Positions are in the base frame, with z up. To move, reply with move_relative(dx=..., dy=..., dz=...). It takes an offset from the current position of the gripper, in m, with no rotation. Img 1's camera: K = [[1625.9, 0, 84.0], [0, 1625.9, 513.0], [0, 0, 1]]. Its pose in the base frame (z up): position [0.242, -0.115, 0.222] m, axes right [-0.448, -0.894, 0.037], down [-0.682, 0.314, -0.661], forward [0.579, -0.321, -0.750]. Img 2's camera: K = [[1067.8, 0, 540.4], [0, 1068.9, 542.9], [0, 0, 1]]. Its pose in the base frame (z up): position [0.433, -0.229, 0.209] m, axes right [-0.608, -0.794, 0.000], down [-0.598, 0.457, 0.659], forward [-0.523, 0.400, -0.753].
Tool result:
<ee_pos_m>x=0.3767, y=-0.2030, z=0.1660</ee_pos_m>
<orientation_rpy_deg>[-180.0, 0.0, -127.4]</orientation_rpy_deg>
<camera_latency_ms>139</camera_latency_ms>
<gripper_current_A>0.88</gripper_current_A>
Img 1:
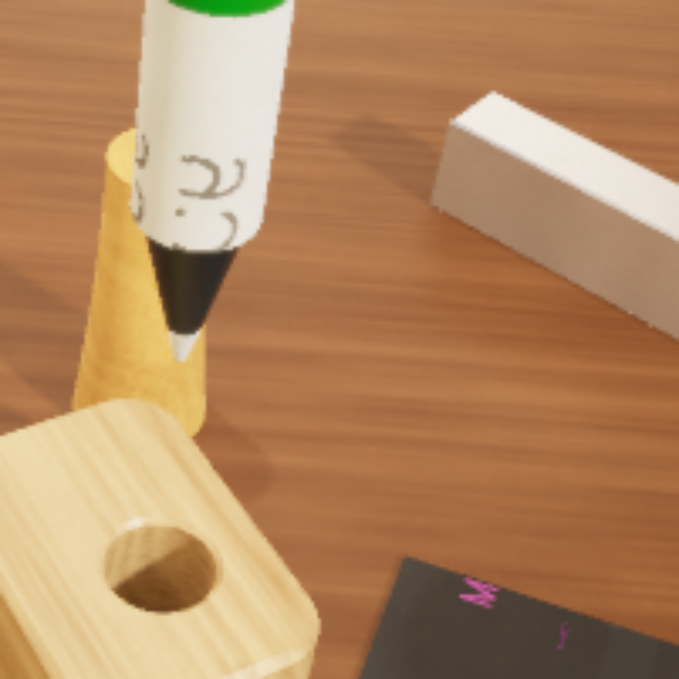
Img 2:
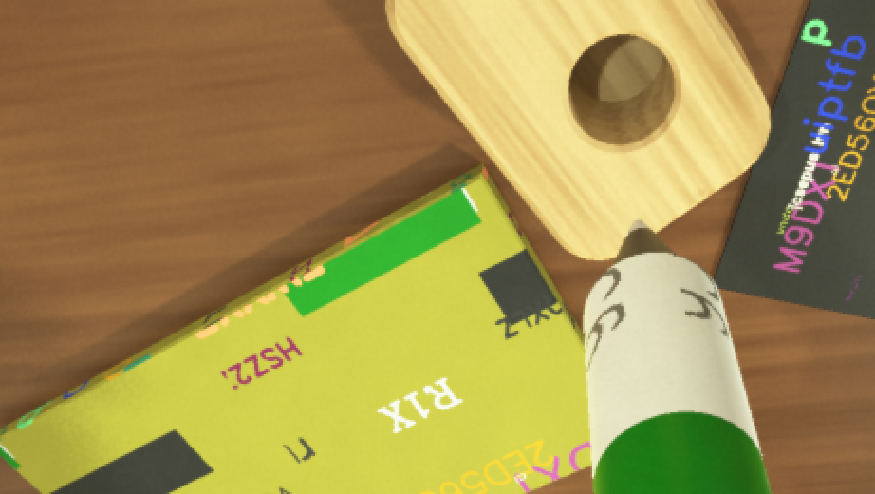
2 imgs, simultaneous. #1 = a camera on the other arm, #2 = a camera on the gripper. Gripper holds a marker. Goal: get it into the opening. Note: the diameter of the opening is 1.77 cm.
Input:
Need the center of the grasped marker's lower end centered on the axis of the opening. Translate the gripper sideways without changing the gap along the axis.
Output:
move_relative(dx=0.0014, dy=-0.0014, dz=0.0000)
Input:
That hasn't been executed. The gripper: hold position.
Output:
move_relative(dx=0.0000, dy=0.0000, dz=0.0000)
